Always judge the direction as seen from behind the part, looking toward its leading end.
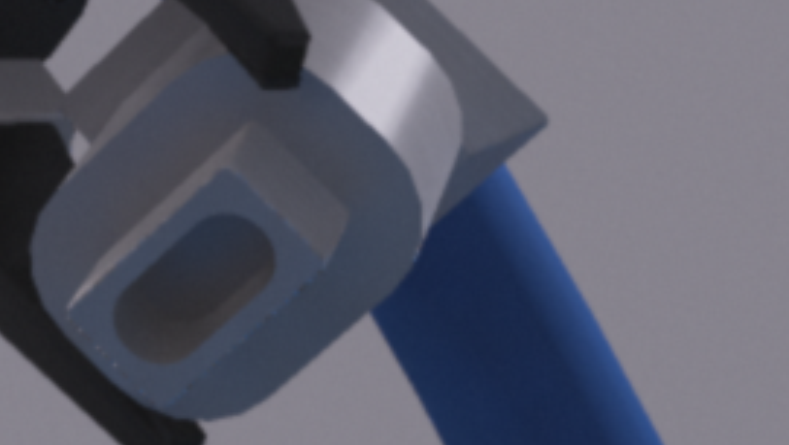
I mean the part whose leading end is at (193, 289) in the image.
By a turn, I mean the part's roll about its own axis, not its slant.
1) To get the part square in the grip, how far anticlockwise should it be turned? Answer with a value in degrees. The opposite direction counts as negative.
-29
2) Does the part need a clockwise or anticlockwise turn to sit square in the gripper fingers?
clockwise
